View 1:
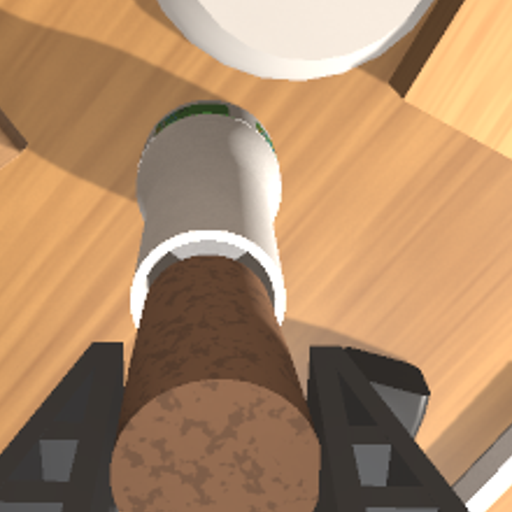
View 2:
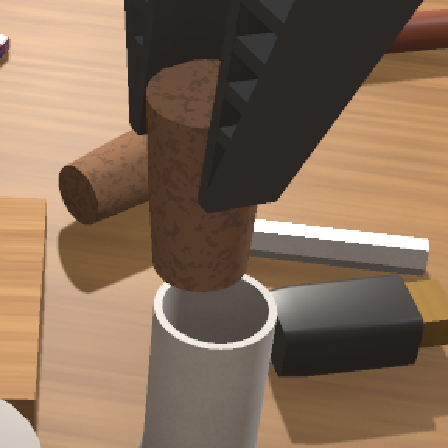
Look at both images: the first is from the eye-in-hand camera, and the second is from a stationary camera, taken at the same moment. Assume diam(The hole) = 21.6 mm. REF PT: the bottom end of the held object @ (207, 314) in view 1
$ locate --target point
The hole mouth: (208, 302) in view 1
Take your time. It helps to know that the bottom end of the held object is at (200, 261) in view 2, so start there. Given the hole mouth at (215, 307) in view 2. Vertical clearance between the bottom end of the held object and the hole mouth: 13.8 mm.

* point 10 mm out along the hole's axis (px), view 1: (208, 332)
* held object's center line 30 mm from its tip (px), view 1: (214, 432)
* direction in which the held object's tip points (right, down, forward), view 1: [-0.04, -0.26, 0.96]
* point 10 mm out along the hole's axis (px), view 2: (220, 268)
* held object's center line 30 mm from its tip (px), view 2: (206, 129)
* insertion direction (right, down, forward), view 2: [-0.03, 0.69, 0.72]
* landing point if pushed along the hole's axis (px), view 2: (194, 314)
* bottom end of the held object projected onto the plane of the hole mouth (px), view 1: (207, 273)
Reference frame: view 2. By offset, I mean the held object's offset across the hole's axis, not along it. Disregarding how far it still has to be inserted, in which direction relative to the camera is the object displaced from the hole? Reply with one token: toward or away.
toward
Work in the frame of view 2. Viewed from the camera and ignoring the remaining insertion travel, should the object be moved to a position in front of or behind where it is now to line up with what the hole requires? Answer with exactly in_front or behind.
behind
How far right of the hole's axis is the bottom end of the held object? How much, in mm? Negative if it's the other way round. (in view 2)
-4.0
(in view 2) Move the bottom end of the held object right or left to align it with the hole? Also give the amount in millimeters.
right, 4.0 mm
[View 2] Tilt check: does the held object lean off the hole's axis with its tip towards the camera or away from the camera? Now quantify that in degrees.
0°
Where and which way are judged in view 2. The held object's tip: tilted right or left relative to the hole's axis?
right
